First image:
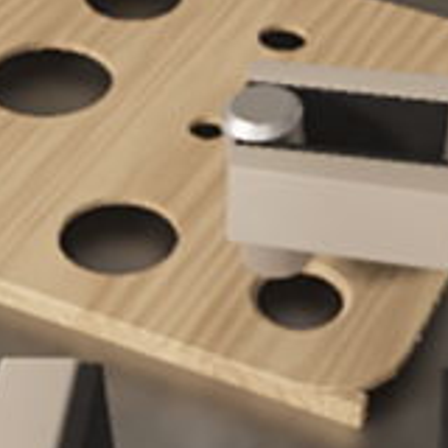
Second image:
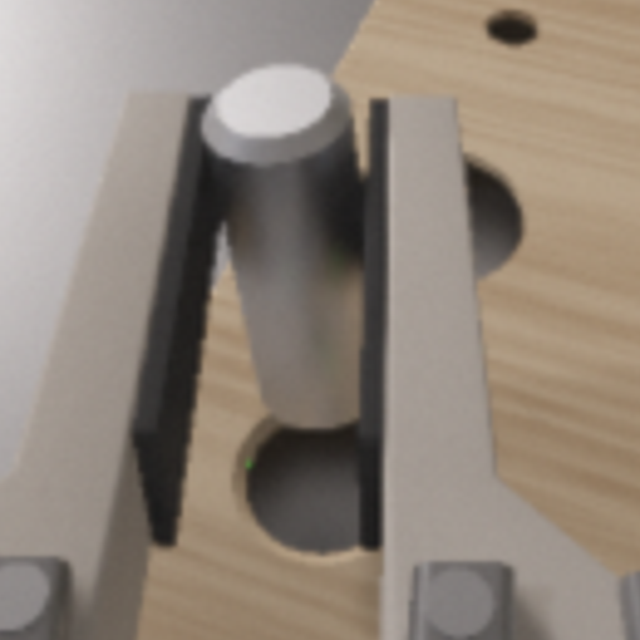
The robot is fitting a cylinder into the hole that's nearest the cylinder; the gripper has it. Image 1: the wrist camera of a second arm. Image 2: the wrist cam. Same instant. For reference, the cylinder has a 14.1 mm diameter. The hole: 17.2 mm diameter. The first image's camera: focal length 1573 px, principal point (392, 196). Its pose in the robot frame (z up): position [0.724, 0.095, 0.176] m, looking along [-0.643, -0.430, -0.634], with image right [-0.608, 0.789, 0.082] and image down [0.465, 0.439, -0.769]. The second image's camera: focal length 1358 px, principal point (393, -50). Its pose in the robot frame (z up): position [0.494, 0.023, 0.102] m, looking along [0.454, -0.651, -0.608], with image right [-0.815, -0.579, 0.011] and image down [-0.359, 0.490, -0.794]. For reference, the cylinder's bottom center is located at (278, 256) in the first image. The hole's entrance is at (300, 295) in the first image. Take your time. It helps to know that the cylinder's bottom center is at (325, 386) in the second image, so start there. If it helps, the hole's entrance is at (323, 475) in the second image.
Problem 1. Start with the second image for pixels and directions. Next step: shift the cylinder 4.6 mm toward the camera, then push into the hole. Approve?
Not yet. Swing the cylinder's rear end 6 deg right and 7 deg toward the camera, pivoting on its bottom. Then make that move, and slide it straight in.
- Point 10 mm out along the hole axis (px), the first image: (303, 256)
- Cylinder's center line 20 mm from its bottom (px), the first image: (269, 181)
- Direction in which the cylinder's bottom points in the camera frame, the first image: [0.03, 0.70, 0.71]
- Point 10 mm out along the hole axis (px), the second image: (322, 421)
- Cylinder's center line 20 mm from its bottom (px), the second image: (301, 249)
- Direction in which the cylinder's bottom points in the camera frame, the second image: [0.10, 0.85, 0.52]
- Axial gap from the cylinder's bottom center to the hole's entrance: 9.5 mm
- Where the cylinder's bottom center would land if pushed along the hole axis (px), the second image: (327, 437)
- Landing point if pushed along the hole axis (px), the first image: (276, 292)

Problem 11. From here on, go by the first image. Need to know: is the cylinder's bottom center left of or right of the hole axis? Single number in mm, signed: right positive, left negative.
-4.6

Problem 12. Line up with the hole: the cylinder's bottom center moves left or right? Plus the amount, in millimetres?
4.6 mm right

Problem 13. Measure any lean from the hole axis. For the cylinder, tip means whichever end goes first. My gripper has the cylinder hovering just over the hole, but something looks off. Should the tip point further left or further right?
Further left.

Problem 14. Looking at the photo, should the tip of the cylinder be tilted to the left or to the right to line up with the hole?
To the left.
